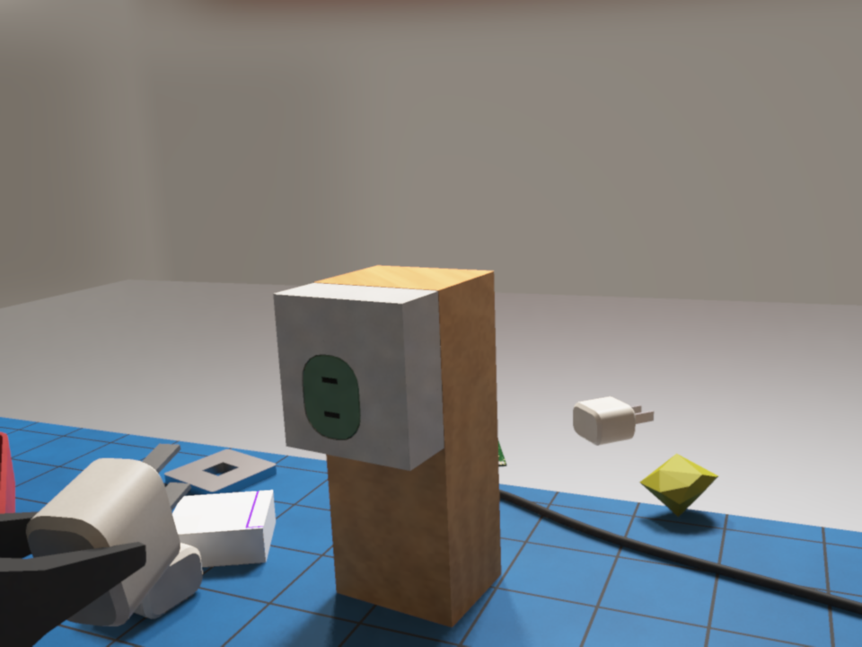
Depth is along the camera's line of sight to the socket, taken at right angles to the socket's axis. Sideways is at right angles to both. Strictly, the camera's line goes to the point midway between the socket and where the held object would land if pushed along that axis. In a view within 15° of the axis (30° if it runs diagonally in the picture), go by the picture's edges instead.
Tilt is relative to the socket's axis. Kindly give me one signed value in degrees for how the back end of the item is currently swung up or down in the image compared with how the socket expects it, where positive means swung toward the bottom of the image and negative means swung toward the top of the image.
+17°
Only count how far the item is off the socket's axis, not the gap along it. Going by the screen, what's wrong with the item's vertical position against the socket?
It's high
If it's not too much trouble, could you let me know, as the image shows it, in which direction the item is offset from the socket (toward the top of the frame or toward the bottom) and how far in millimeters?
Toward the top of the frame, 1 mm
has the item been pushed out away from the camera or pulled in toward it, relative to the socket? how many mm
pulled in toward the camera, 3 mm
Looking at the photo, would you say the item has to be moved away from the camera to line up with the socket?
Yes
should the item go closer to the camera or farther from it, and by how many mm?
farther from the camera, 3 mm
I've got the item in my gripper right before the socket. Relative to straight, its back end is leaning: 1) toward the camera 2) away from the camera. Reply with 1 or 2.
1
